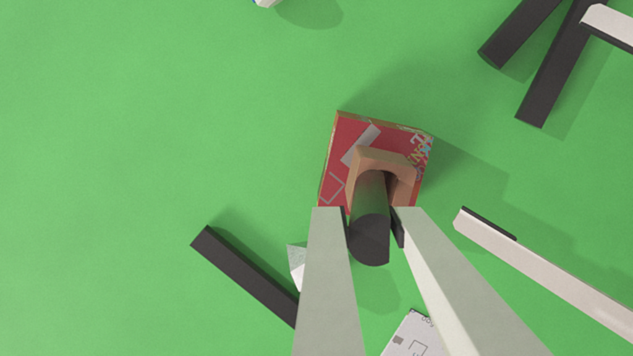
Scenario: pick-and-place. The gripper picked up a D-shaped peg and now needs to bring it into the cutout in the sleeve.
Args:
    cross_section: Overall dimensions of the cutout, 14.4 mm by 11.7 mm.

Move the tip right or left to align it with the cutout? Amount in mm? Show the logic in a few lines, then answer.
Tip at (372, 187), cutout at (382, 190)
Gap along the axis ≈ 1.7 mm
Pushed straight in, it lands at (372, 186)
Its miss has a component of 10.4 px left
Scale that way ≈ 2.86 px/mm
Offset = 10.4 / 2.86 = 3.6 mm
Answer: 3.6 mm right
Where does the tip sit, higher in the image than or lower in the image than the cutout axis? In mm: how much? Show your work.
Tip at (372, 187), cutout at (382, 190)
Gap along the axis ≈ 1.7 mm
Pushed straight in, it lands at (372, 186)
Its miss has a component of 4.6 px up in the image
Scale that way ≈ 2.78 px/mm
Offset = 4.6 / 2.78 = 1.7 mm
Answer: 1.7 mm higher
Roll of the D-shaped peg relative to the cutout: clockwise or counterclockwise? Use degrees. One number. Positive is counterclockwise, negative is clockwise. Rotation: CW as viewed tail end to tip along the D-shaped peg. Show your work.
Across its tip, its midline runs from (358, 186) to (387, 187)
Matched to the cutout, that would run from (358, 183) to (386, 190)
So it's rolled about 13° counterclockwise
Answer: 13
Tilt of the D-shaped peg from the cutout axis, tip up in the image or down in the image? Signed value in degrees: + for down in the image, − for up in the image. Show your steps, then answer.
Tip at (372, 187)
50 mm back along its center line: (373, 223)
If it were straight, that would be at (390, 232)
The difference has a component of 8.0 px up in the image
At about 3.75 px/mm, that's 8.0 / 3.75 = 2.1 mm
Its tail end leans asin(2.1 / 50) = 2° that way, so its tip points down in the image
Answer: 2
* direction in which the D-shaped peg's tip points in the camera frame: [0.10, -0.17, 0.98]
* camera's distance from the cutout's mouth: 18.9 cm
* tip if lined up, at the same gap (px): (383, 191)
